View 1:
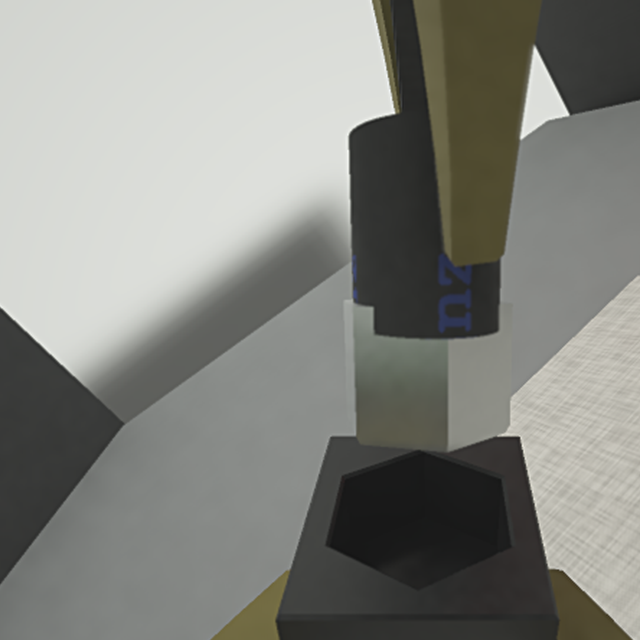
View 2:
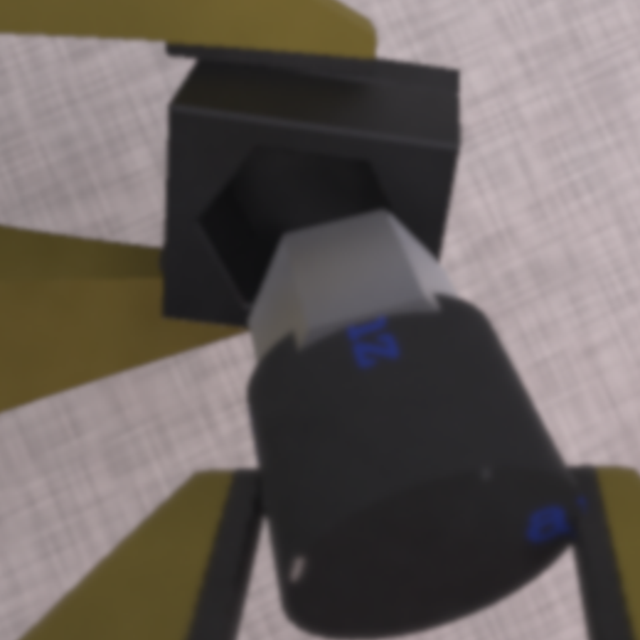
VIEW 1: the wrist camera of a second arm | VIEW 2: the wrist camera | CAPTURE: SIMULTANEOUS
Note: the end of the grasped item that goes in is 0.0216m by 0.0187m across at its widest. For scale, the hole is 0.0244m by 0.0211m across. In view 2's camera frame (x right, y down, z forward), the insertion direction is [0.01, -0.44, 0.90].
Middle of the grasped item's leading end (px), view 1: (425, 426)
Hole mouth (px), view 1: (421, 507)
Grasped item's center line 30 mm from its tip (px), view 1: (424, 180)
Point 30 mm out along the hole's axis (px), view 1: (417, 278)
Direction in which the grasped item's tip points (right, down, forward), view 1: [0.00, 0.98, 0.19]
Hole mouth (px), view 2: (303, 237)
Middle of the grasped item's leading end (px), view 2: (346, 289)
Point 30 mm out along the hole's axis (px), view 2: (256, 422)
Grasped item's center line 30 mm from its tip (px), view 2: (422, 508)
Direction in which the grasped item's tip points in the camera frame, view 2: [-0.29, -0.46, 0.84]
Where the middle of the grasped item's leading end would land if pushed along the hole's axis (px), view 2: (353, 247)
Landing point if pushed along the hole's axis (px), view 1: (426, 478)
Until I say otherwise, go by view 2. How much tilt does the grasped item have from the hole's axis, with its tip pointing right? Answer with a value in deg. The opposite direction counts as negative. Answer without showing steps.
-17
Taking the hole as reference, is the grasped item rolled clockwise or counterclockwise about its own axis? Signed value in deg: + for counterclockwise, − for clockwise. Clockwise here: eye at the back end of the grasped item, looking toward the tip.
15
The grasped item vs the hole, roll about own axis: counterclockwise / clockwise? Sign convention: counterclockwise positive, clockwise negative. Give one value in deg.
15
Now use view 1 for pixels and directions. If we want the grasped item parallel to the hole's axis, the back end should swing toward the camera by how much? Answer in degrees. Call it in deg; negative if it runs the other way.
17
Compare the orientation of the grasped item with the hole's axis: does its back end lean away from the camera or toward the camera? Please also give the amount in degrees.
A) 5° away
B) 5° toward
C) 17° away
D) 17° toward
C
